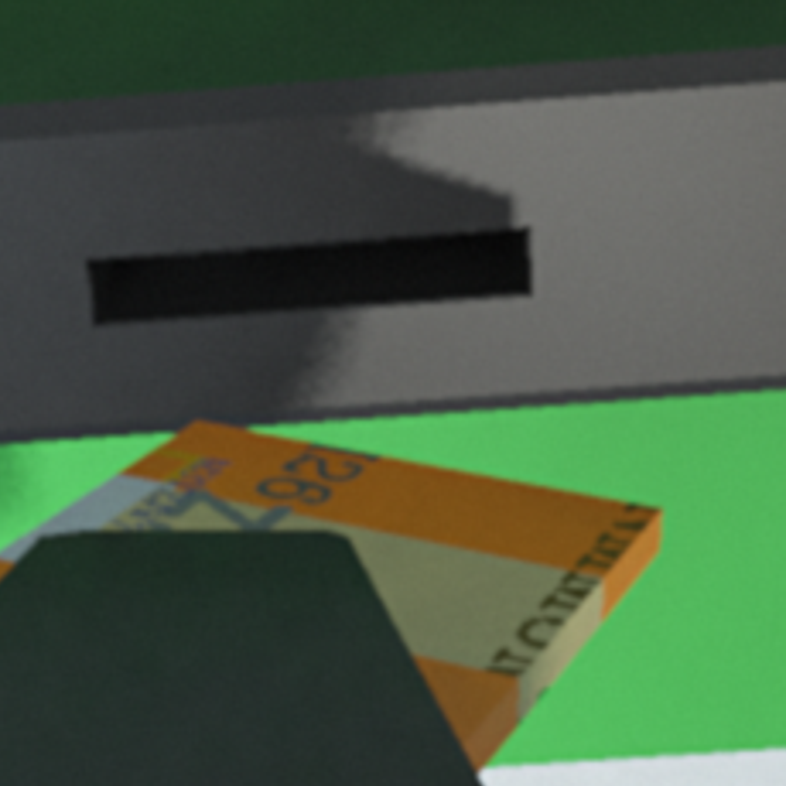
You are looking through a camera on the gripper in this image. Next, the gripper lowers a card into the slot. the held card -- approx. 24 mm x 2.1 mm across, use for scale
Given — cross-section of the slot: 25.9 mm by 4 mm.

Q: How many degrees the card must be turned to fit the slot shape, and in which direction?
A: 5° counterclockwise
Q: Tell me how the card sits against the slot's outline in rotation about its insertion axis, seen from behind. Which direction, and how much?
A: Clockwise, 5 degrees
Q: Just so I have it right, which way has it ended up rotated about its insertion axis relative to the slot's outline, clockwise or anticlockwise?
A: Clockwise
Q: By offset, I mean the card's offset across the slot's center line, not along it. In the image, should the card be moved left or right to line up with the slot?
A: Left
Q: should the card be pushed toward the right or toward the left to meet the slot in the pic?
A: toward the left
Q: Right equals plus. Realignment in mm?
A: -5 mm
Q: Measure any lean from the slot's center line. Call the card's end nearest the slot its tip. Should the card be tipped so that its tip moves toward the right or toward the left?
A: Its tip should move toward the left.
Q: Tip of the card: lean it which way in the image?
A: Left
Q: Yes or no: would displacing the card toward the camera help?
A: Yes
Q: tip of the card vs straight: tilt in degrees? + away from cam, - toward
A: +4°
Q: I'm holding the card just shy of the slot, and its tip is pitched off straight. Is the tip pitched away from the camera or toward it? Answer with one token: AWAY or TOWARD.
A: AWAY
